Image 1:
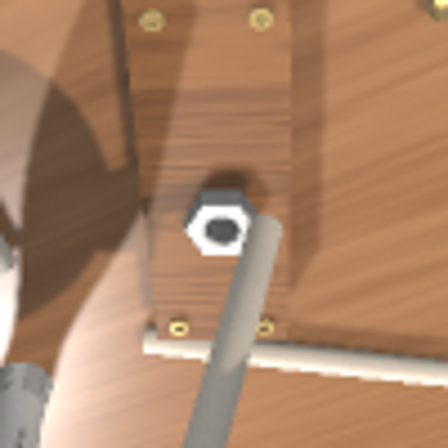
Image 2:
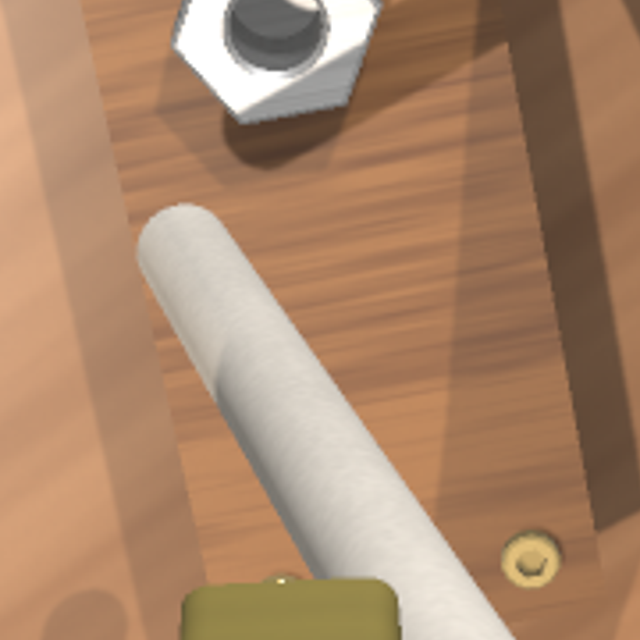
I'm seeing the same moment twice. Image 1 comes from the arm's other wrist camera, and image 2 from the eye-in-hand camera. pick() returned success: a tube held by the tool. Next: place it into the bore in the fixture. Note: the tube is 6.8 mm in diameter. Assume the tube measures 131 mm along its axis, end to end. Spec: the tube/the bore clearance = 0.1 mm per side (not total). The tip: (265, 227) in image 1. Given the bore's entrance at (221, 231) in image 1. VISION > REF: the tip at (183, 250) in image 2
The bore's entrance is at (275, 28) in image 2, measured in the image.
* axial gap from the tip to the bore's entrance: 13 mm

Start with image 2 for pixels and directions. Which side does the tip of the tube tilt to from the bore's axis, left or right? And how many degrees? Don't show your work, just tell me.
left, 10 deg

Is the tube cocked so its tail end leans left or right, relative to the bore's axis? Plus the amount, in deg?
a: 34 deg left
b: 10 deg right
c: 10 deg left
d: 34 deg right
b
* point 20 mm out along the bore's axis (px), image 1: (219, 296)
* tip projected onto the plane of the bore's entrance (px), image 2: (188, 197)
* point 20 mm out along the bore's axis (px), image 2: (275, 97)
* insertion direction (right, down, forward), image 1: [0.09, -0.67, 0.74]

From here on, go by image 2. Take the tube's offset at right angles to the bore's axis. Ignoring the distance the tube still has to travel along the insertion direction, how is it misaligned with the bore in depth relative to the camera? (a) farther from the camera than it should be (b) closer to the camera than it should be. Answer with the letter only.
a
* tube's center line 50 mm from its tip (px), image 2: (315, 459)
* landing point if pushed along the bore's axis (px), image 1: (264, 186)

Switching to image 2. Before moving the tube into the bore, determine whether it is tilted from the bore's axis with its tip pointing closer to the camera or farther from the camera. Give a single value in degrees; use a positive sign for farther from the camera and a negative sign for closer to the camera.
4
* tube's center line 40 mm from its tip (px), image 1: (221, 383)

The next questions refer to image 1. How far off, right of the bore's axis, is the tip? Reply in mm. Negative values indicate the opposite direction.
9
